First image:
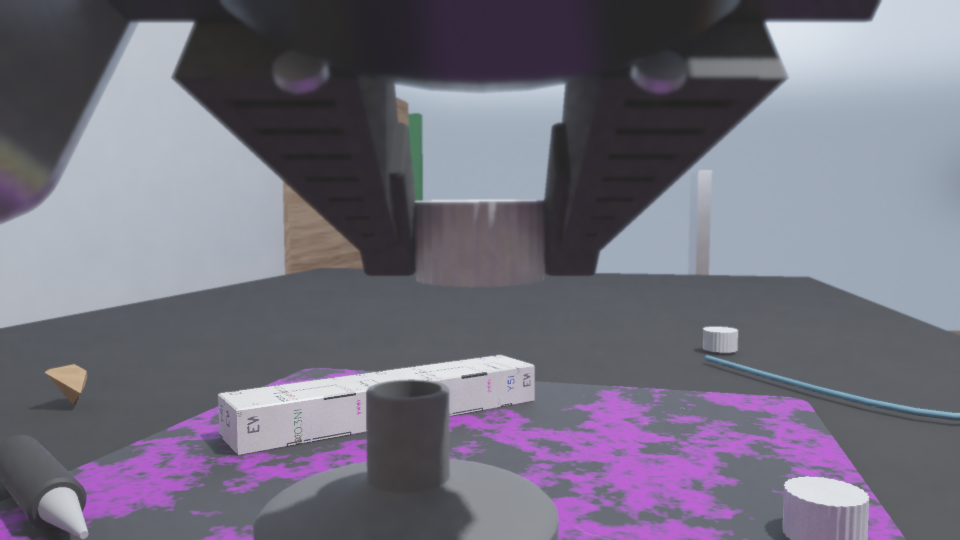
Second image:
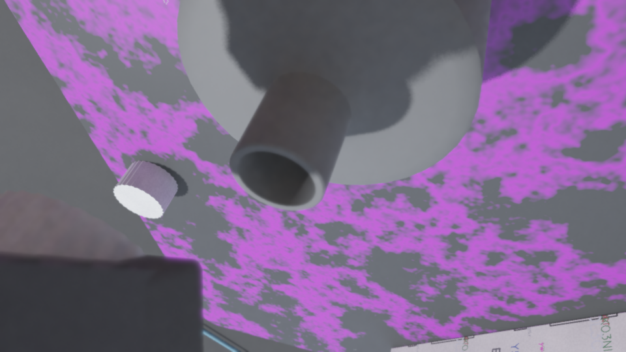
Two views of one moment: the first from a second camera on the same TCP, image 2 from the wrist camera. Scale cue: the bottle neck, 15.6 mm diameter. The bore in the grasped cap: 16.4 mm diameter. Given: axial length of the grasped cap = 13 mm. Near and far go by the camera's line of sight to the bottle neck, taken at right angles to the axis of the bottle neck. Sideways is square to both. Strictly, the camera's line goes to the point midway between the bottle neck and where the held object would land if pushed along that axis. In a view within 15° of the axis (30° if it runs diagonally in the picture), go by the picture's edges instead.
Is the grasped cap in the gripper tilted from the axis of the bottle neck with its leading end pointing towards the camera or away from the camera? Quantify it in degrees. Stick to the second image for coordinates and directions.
Away, 1°

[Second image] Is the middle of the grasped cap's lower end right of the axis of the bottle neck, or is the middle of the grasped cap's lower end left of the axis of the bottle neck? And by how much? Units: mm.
Left, 18.1 mm

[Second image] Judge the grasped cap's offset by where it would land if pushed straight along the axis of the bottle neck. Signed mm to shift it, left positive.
-18.1 mm
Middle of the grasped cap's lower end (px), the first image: (480, 278)
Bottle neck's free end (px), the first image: (407, 388)
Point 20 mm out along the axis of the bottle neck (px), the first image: (406, 282)
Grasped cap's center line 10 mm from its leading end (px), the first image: (479, 219)
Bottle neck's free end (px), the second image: (275, 180)
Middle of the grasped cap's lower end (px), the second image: (80, 249)
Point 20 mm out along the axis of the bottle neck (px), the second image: (223, 296)
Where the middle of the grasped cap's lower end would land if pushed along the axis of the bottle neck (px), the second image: (166, 127)
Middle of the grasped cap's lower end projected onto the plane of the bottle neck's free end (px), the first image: (480, 406)

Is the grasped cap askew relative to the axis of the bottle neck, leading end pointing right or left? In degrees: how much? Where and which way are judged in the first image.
Right, 1°
